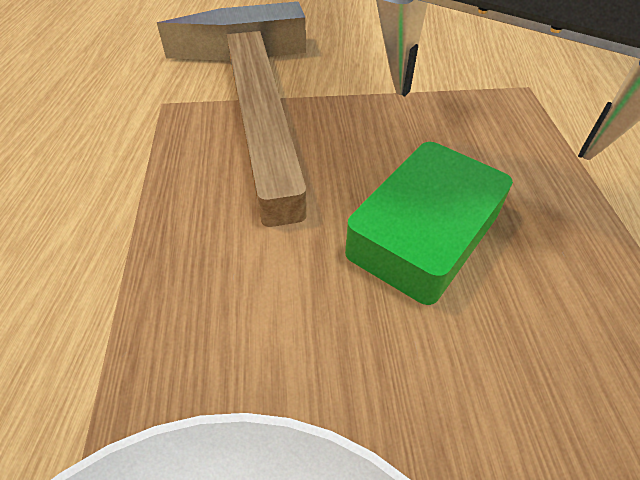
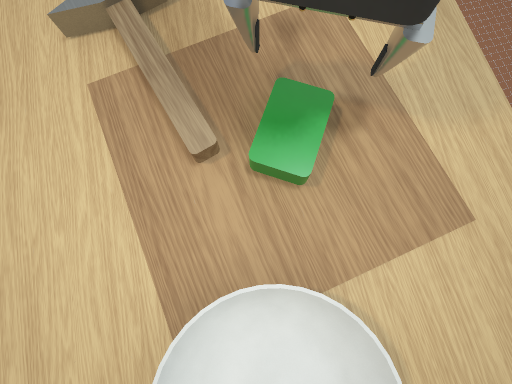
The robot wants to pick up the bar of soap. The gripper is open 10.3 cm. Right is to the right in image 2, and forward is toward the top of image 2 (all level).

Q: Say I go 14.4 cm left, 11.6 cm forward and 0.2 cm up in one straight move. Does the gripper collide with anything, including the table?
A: No.
